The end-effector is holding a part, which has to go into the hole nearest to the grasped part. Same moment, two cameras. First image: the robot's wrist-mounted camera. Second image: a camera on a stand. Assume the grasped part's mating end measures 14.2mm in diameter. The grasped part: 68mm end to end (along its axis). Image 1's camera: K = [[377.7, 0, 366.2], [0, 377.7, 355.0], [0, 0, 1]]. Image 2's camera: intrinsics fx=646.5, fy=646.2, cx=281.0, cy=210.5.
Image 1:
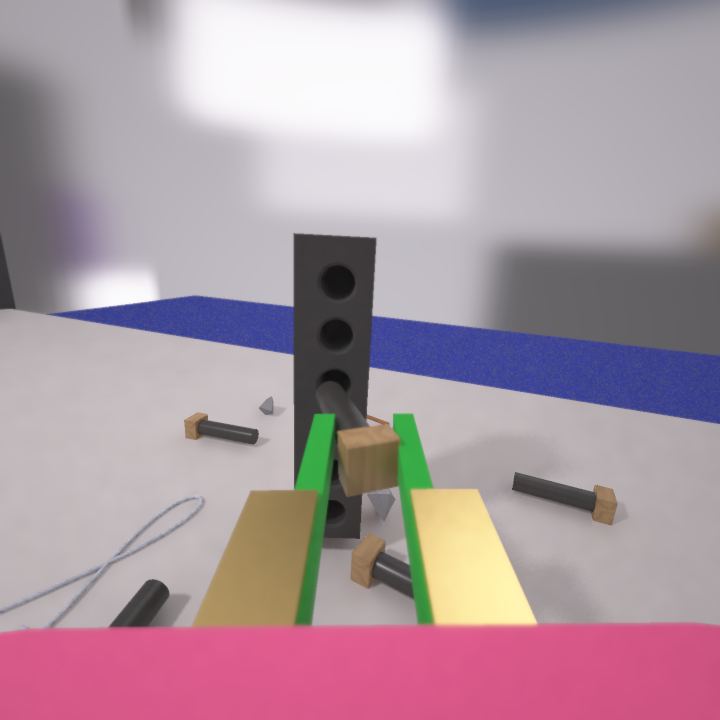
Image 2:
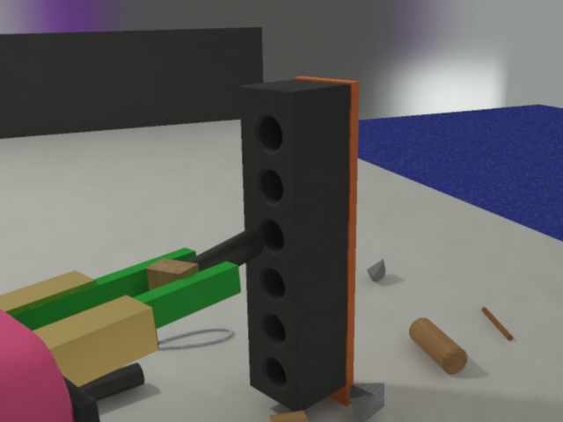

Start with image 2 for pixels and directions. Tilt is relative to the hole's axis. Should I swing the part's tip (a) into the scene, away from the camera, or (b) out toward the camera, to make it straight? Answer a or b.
b
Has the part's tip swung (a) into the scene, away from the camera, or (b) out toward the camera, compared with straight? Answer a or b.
a
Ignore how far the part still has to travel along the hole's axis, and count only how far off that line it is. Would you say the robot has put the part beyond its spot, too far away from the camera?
Yes
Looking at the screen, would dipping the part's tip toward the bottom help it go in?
Yes
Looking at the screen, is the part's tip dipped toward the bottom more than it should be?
No
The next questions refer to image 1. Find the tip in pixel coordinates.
(329,394)
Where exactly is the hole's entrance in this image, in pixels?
(334,385)
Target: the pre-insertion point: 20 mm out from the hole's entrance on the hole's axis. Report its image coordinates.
(331,400)
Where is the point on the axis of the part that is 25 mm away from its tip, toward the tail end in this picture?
(342,415)
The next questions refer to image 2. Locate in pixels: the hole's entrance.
(270,237)
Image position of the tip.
(251,242)
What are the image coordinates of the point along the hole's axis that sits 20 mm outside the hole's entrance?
(241,246)
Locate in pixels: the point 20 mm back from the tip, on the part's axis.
(229,255)
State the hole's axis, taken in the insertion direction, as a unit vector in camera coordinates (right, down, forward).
[0.73, -0.22, 0.65]
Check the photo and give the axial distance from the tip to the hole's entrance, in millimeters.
11.6
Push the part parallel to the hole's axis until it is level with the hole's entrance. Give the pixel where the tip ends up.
(268,237)
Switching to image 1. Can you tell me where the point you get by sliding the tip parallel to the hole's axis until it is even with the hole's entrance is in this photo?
(331,386)
